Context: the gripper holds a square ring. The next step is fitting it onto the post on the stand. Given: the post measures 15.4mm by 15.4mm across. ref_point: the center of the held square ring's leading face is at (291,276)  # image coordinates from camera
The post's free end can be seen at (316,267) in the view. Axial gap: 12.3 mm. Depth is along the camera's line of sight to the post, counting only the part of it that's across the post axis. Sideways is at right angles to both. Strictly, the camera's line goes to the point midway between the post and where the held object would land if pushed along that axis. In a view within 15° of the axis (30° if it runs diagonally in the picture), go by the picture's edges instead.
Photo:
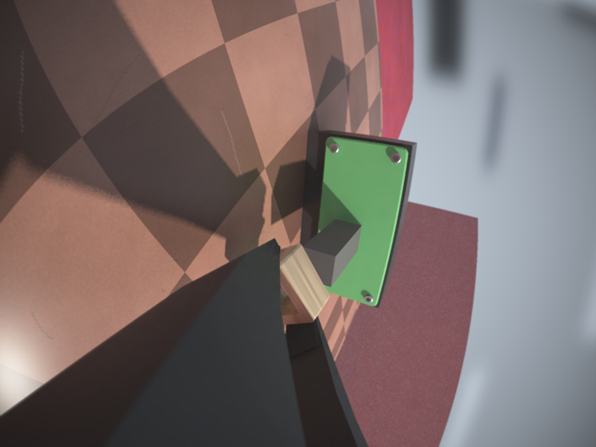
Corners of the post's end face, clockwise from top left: (302,246), (335,256), (330,287), (299,276)
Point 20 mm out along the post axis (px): (294,290)
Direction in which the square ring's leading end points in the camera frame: [0.48, -0.40, 0.78]
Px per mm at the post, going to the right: 2.3
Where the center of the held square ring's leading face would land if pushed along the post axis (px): (305,263)
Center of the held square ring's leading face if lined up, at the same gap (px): (303,280)
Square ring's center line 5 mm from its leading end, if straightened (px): (285,282)
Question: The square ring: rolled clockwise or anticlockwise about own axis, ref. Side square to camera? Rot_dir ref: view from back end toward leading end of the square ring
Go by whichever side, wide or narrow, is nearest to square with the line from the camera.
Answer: Clockwise
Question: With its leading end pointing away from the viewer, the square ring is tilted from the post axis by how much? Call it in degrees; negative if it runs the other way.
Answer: -5
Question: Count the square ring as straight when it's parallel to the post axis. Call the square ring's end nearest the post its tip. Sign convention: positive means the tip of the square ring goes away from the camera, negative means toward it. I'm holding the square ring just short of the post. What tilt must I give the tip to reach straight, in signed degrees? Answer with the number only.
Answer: 5
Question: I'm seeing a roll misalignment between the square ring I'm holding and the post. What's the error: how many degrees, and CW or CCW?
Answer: 33° CCW
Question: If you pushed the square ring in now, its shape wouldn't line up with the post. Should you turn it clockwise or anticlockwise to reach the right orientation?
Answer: Turn it clockwise.
